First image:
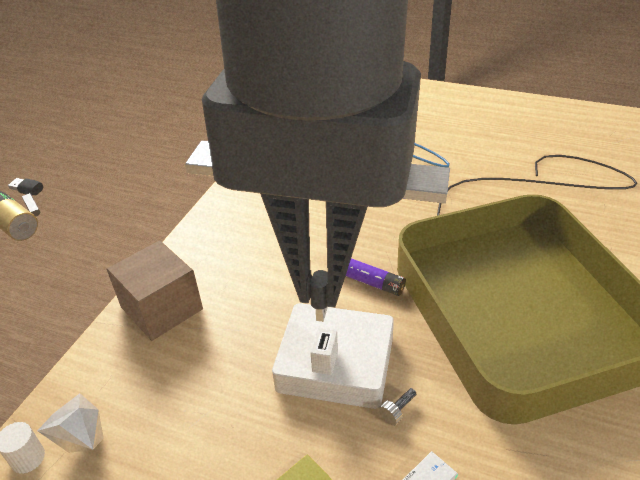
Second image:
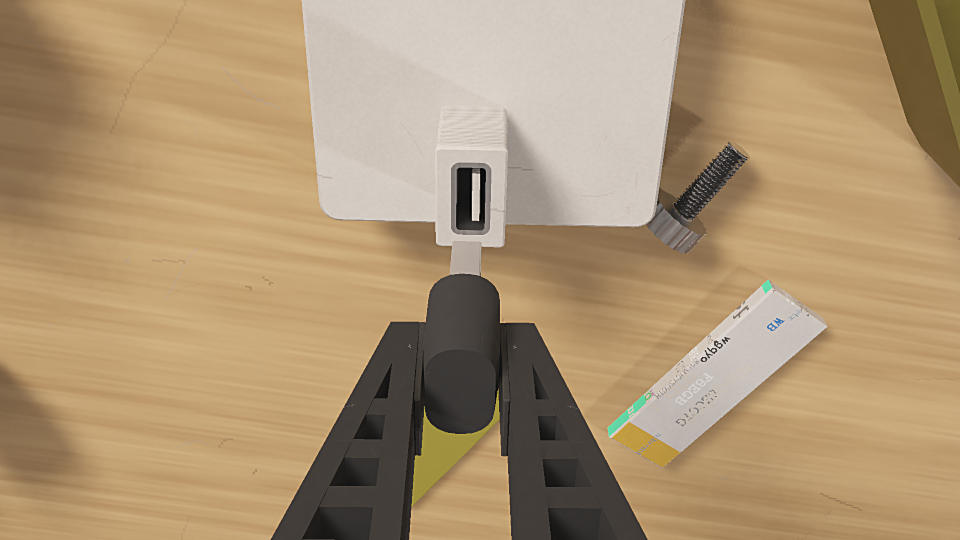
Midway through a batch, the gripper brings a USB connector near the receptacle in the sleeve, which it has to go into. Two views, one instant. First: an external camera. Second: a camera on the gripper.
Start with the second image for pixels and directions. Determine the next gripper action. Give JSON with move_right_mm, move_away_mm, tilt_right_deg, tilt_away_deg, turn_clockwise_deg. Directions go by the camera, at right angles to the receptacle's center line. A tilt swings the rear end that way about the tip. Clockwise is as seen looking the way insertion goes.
{"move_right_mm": 0.1, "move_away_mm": 0.0, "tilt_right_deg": 0, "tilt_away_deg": 0, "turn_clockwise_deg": 0}
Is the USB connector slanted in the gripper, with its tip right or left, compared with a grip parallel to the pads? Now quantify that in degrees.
right, 2°
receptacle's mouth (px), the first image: [323, 341]
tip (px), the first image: [322, 314]
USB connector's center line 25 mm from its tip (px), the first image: [319, 283]
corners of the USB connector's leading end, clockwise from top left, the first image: [320, 306], [327, 307], [323, 322], [316, 321]
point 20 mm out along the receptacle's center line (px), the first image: [322, 319]
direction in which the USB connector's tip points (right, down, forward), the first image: [0.05, 0.75, 0.66]
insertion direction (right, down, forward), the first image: [0.05, 0.75, 0.66]
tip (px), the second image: [466, 273]
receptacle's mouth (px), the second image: [470, 199]
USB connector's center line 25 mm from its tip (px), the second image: [460, 373]
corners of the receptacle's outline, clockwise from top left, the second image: [456, 167], [486, 167], [484, 230], [456, 229]
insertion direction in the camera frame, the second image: [0.01, -0.54, 0.84]
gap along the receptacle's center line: 24.8 mm
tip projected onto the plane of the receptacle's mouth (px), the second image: [470, 199]
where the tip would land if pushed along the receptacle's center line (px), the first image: [323, 341]
